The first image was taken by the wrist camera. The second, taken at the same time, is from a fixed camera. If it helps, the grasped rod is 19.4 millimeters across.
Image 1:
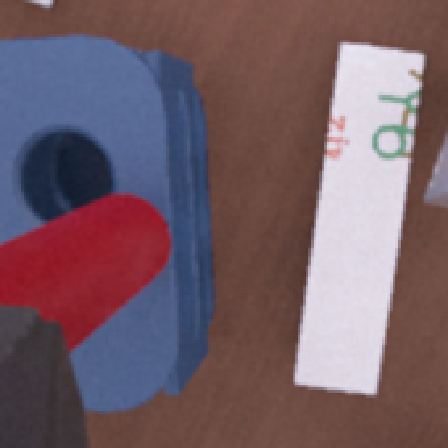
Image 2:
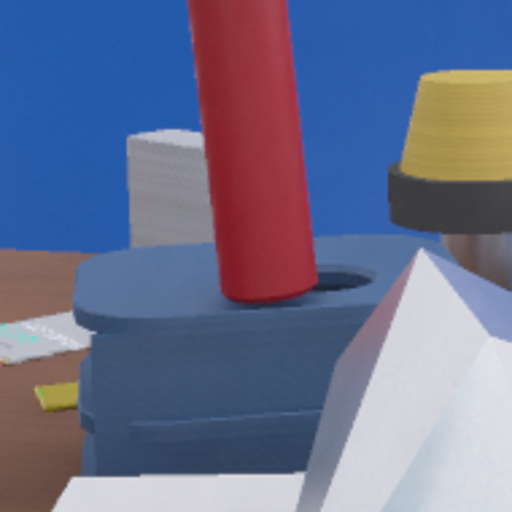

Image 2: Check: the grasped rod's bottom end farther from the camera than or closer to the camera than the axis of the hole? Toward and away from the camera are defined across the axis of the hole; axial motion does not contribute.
closer

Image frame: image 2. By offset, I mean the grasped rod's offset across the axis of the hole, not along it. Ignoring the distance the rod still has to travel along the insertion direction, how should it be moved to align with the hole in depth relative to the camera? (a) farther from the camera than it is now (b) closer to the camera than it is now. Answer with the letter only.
a

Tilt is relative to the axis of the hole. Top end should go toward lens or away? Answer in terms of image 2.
toward

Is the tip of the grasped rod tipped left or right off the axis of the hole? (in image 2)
right
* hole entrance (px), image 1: (63,181)
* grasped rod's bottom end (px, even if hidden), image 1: (128,238)
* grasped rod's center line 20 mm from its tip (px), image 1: (93,261)
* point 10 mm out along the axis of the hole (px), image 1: (44,184)
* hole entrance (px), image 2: (321,277)
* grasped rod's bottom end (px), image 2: (270,293)
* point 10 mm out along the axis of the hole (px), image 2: (319,230)
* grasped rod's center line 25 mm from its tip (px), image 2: (256,170)
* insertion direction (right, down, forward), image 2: [0.02, 0.99, 0.12]
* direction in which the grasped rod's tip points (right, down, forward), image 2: [0.10, 0.99, 0.09]
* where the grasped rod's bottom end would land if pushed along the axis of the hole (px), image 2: (270,297)
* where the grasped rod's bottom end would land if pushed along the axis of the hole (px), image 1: (129,237)

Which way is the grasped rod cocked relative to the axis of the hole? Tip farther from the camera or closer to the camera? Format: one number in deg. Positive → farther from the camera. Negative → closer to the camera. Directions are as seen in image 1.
-3
